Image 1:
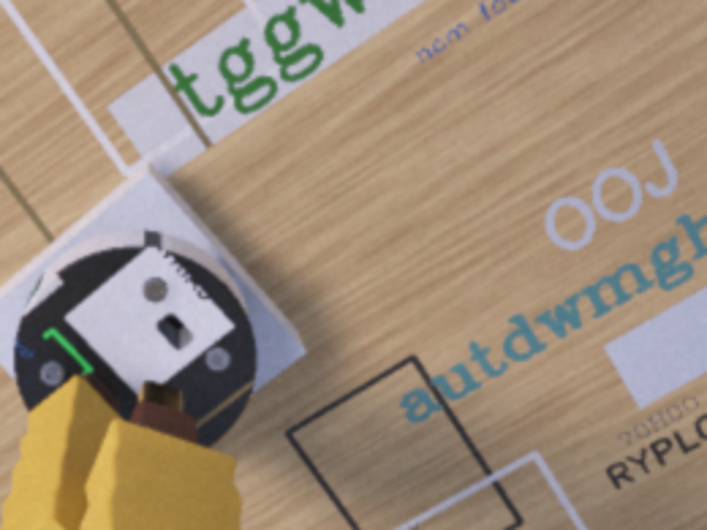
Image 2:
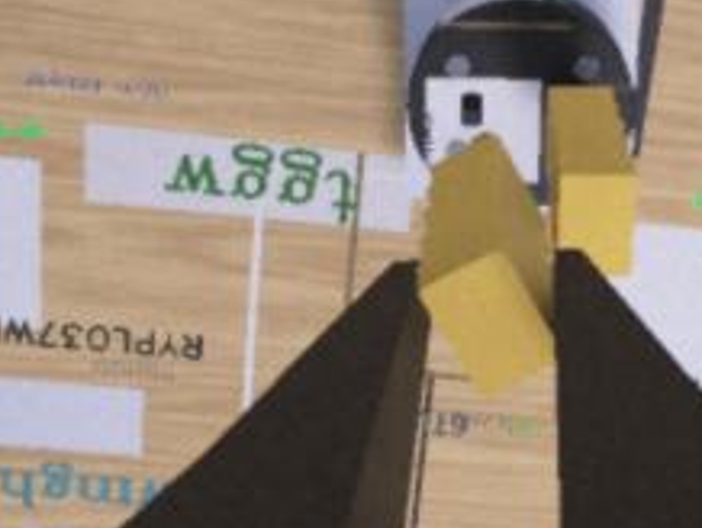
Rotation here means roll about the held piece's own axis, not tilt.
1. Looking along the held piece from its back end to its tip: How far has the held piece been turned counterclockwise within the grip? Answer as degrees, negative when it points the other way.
23
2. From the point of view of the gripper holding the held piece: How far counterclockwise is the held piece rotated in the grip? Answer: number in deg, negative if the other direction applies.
23
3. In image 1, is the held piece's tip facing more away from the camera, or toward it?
away
